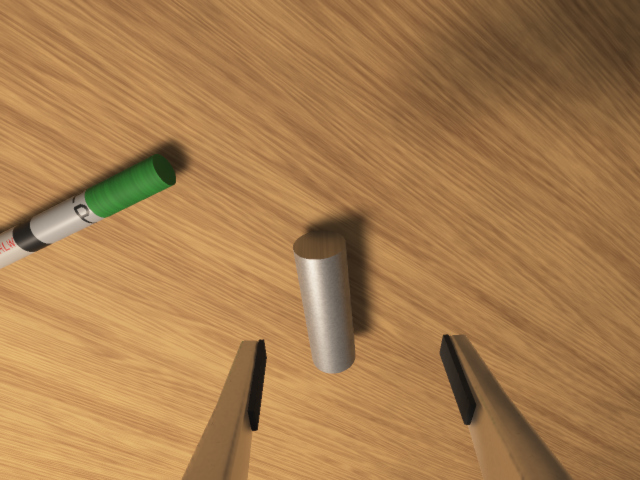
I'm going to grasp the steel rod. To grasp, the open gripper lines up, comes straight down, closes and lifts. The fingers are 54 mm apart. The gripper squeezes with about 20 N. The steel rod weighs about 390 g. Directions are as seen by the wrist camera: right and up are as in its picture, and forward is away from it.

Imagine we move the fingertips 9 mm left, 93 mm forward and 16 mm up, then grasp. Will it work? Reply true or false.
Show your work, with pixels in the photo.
Open fingertips: (273, 272) and (371, 269)
Their height above the table: 12 mm
Way in: clear.
The fingers overlap it by 16 mm from their tips.
Width at the pads: 27 mm
Once gripped, the pads press on it about 5° from head-on.
Weight: about 390 g
Center of mass: (327, 305), 23 mm horizontally from the middle of where it's gripped
The pads can hold that.
Answer: true
